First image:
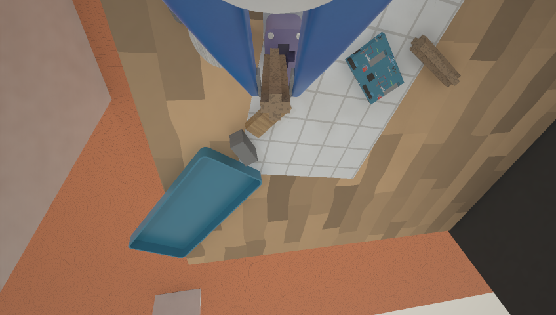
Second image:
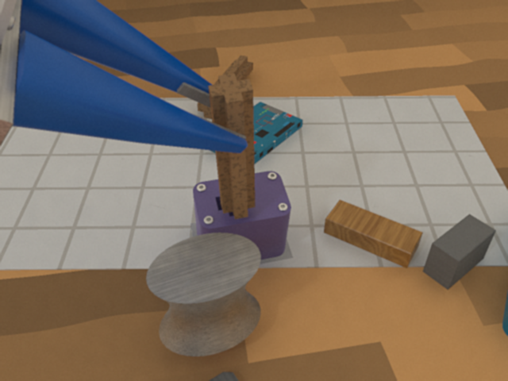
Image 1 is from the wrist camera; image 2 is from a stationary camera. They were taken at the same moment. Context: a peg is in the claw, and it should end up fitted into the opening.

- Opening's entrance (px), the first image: (283, 56)
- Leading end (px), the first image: (274, 59)
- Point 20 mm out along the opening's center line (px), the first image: (283, 65)
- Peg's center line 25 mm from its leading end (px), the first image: (274, 69)
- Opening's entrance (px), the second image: (234, 200)
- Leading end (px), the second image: (237, 205)
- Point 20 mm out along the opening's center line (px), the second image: (234, 179)
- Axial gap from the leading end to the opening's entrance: 6 mm
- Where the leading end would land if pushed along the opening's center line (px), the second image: (237, 211)
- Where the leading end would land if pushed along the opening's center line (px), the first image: (274, 56)
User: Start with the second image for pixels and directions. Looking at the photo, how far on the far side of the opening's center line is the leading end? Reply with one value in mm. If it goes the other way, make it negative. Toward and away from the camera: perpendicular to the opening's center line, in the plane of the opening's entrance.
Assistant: -8
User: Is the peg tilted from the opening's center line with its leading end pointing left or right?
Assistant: Right
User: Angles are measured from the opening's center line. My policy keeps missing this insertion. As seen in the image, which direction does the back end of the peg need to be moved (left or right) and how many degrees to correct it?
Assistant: Right, 3 degrees
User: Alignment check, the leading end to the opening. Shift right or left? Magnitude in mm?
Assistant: 2 mm left
